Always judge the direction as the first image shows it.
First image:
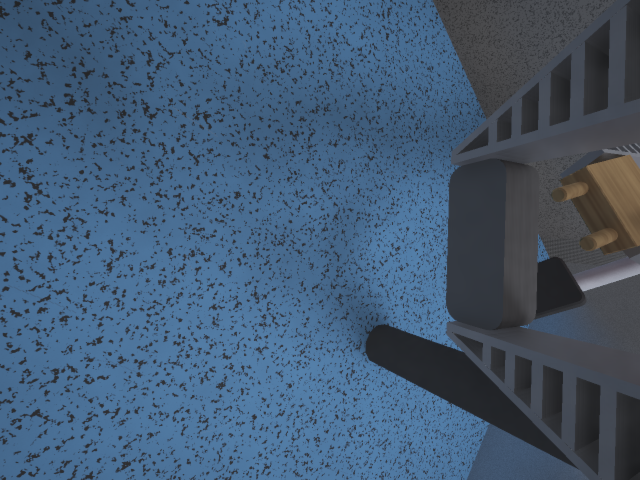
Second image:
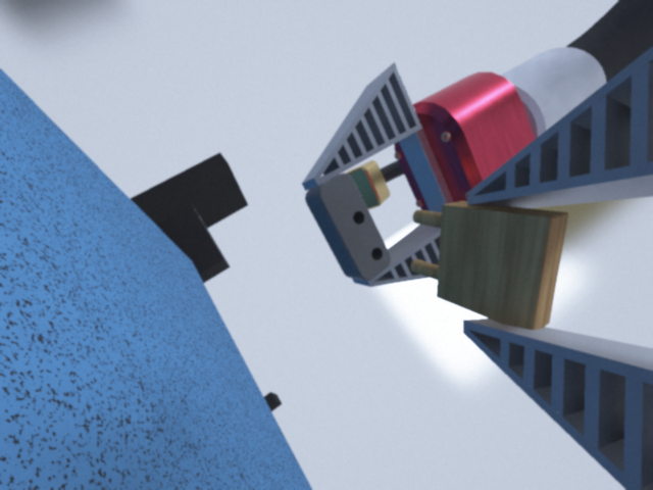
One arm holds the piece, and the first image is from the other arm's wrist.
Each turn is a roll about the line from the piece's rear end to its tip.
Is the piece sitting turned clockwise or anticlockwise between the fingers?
clockwise
